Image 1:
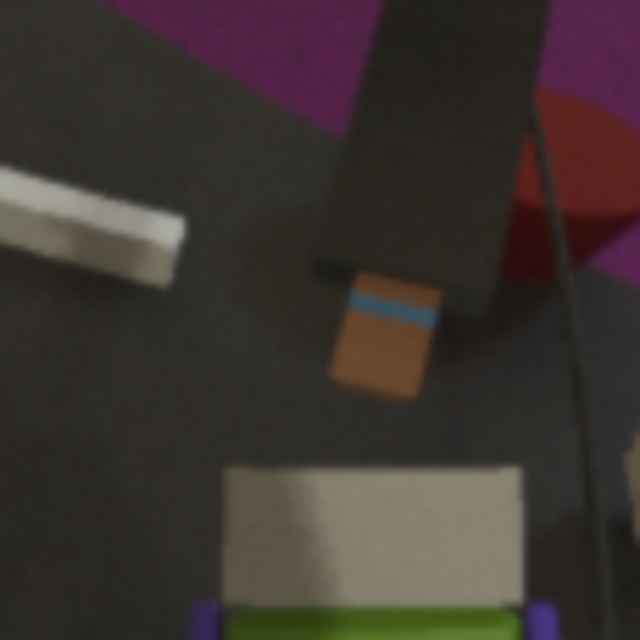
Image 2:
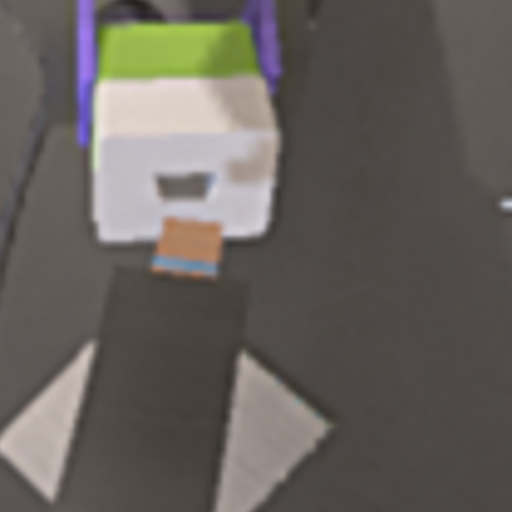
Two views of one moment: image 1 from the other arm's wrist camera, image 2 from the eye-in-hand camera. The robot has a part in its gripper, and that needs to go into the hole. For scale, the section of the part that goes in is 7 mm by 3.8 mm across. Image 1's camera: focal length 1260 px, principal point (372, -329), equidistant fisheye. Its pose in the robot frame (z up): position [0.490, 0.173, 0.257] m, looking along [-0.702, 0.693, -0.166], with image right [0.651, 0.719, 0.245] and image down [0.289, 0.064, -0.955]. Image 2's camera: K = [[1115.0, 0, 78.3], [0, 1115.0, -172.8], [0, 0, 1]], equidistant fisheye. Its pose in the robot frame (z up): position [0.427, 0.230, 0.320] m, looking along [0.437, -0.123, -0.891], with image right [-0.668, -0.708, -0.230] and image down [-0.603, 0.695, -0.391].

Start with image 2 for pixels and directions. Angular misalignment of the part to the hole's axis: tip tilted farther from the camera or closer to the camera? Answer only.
closer

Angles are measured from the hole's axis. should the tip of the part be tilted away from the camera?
yes

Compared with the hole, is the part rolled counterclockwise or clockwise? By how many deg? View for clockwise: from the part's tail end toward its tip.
Unclear from this view: probably between 20° clockwise and 9° counterclockwise. I'd look again from closer, or from another side.

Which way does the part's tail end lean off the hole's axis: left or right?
left

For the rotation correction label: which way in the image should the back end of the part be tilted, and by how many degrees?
Right, 14°
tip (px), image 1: (371, 392)
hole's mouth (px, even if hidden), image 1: (373, 476)
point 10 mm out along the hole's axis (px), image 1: (373, 357)
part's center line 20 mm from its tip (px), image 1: (426, 175)
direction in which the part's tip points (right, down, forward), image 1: [-0.24, 0.69, -0.69]
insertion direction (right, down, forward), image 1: [0.00, 0.77, -0.63]
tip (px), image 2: (193, 229)
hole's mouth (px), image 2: (186, 188)
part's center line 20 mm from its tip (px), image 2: (165, 370)
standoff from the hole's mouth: 7.1 mm
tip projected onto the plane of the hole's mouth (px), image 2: (187, 188)
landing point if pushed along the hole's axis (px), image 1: (371, 476)

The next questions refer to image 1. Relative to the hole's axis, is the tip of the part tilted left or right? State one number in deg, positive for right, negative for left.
-14

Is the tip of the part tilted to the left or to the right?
The tip is tilted to the left.
